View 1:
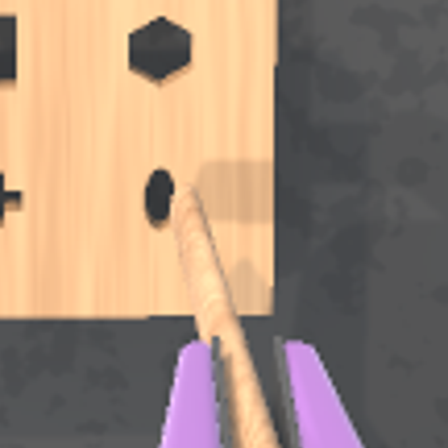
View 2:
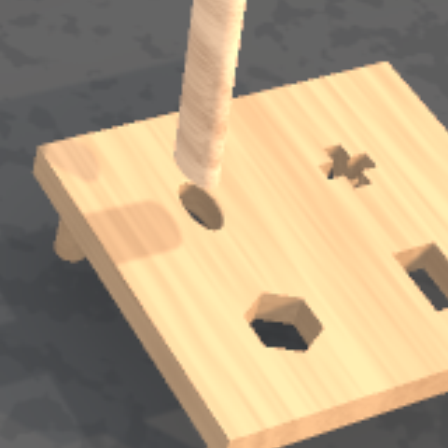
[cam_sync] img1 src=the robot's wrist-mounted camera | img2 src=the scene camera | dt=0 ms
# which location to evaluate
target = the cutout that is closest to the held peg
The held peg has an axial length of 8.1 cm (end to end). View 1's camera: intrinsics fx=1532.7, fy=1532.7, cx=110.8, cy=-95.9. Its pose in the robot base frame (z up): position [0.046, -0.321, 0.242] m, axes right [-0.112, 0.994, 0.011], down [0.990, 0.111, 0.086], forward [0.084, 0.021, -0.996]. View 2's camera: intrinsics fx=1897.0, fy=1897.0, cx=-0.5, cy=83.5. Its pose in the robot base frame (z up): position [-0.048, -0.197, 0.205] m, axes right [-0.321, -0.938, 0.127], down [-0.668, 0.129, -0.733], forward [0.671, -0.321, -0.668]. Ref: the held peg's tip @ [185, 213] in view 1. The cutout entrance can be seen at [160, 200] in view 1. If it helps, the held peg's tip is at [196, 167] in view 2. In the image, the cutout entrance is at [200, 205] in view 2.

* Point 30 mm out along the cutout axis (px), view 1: [170, 266]
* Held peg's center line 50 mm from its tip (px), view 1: [236, 388]
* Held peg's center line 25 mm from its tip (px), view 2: [216, 16]
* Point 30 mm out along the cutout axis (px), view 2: [247, 41]
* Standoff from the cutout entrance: 9.0 mm
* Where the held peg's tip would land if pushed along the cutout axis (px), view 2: [183, 214]
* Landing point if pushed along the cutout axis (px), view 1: [182, 195]
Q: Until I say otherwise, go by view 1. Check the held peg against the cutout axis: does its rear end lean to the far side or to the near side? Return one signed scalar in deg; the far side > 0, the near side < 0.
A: 6
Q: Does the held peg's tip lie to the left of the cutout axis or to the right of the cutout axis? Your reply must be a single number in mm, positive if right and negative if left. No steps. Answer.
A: 3.2
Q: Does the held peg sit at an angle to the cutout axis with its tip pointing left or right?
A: Left
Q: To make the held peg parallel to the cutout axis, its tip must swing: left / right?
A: Right
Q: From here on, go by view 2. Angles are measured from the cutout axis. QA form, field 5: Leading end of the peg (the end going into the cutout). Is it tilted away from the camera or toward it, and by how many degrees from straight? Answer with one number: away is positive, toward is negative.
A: -2°
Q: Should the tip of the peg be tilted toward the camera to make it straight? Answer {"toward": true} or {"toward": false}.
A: {"toward": false}
